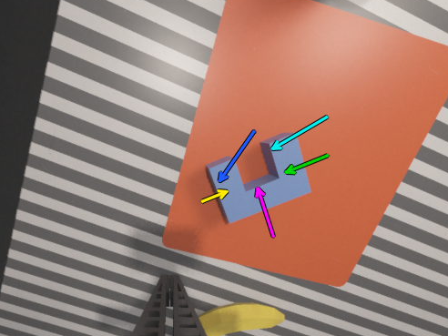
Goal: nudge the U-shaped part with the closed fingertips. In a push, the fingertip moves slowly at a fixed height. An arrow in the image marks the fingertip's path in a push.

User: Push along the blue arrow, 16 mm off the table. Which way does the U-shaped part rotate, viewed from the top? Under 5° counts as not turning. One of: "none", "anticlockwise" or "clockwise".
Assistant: anticlockwise
